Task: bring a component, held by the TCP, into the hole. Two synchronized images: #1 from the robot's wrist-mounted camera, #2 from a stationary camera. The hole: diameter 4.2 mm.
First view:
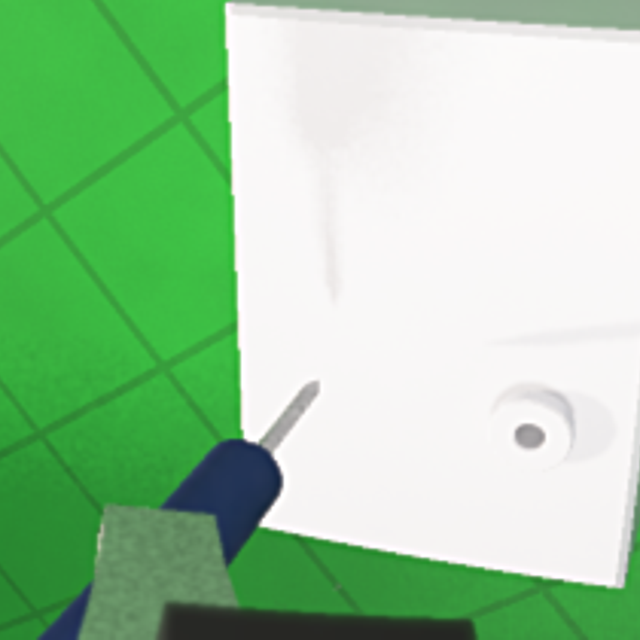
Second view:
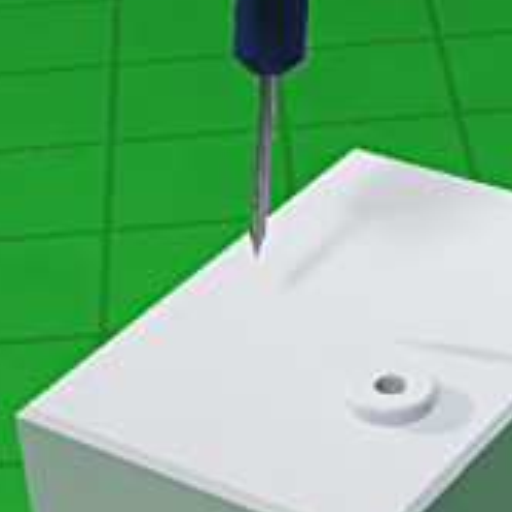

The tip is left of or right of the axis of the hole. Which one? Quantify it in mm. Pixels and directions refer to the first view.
left, 28 mm

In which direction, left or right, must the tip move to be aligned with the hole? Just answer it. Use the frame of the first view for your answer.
right

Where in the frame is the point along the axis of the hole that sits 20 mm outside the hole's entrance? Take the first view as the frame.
(494, 526)

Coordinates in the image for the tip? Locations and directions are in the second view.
(256, 256)

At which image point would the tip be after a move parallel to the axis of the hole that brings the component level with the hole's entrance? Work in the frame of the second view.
(259, 297)

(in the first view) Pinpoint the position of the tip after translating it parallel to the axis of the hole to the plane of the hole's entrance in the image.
(335, 356)

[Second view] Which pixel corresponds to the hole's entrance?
(391, 383)

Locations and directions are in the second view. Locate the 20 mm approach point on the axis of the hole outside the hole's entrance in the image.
(386, 250)

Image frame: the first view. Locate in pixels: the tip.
(318, 380)

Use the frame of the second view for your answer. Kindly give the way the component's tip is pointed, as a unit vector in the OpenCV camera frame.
[-0.05, 0.86, 0.50]

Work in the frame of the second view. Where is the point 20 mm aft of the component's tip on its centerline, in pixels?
(264, 119)

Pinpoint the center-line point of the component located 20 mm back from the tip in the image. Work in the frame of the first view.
(269, 443)

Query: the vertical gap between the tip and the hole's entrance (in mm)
7 mm

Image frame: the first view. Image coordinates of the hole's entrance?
(529, 438)

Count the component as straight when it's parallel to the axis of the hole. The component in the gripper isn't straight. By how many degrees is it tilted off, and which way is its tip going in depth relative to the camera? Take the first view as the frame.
9°, tip away from the camera

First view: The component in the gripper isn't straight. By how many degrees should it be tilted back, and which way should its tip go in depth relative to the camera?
9°, tip toward the camera

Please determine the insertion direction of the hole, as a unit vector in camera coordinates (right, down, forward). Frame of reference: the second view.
[0.08, 0.81, 0.58]

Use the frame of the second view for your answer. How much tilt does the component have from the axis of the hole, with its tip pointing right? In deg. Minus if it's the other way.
-7

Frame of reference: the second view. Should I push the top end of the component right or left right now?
Left

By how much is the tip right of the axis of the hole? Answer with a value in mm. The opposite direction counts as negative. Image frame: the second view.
-17

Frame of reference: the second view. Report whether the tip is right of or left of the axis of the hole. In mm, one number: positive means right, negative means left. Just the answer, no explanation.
-17
